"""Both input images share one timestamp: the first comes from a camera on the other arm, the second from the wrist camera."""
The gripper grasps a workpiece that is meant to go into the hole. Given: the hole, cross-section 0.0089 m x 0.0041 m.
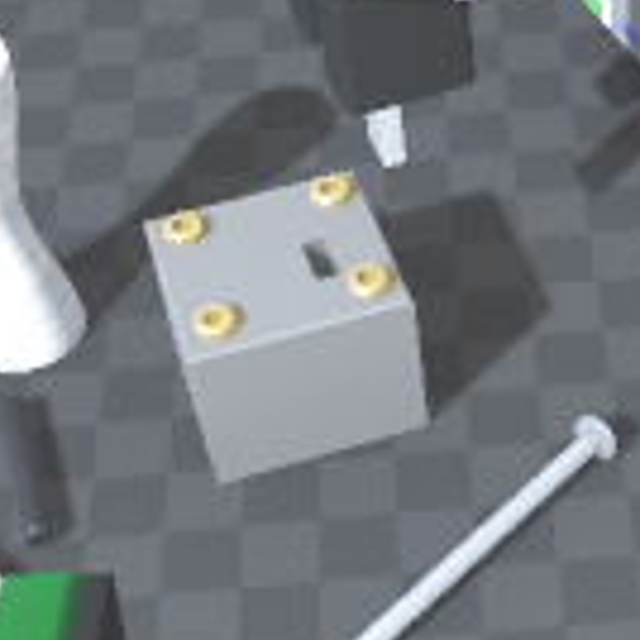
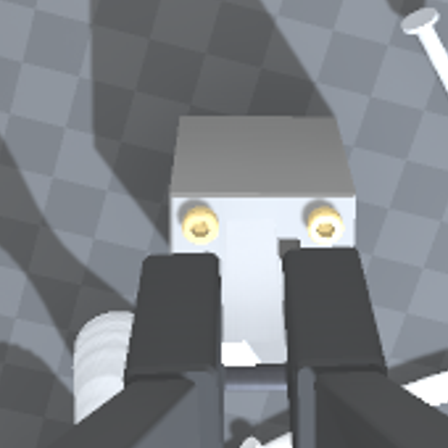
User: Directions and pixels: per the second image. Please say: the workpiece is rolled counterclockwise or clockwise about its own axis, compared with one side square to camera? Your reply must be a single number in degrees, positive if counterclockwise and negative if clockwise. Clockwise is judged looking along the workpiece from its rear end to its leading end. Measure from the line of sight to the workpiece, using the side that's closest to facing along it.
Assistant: 0.0
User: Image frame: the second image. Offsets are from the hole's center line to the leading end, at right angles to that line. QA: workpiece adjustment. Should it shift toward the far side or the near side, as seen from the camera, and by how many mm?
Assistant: Far side, 14 mm
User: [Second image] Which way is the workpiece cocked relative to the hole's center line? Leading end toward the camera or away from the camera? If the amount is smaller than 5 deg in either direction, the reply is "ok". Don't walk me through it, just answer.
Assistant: ok
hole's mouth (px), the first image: [320, 258]
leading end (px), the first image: [387, 148]
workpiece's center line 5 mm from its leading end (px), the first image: [384, 122]
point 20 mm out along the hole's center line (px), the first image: [304, 159]
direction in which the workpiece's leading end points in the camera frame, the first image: [0.03, 0.68, 0.74]
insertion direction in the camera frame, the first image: [0.03, 0.68, 0.74]
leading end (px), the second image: [250, 229]
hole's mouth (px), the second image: [275, 249]
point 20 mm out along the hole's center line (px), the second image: [283, 334]
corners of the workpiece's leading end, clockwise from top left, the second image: [223, 220], [275, 218], [276, 237], [224, 239]
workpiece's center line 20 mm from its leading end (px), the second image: [253, 324]
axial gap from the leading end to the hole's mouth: 14 mm
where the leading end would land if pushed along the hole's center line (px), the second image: [248, 180]
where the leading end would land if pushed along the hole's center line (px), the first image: [395, 215]
